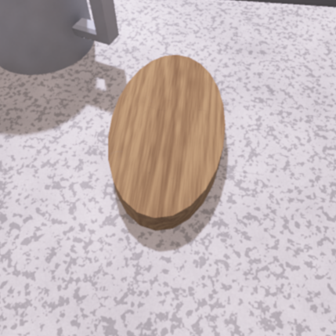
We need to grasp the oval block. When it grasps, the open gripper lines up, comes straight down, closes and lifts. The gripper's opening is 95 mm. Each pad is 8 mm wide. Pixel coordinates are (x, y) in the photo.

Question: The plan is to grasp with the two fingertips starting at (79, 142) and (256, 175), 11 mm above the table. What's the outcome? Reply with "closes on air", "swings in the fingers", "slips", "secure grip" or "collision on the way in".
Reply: secure grip
